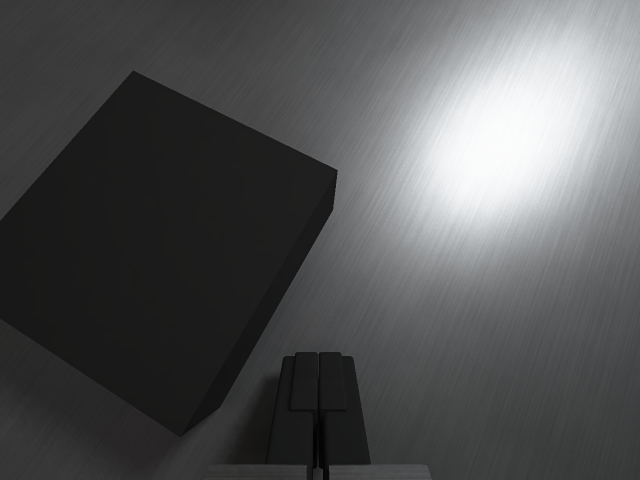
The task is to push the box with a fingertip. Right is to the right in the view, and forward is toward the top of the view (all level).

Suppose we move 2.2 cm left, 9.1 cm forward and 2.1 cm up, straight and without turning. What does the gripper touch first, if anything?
The box

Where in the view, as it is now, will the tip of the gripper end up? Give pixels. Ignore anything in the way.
(257, 115)

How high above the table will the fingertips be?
2.7 cm
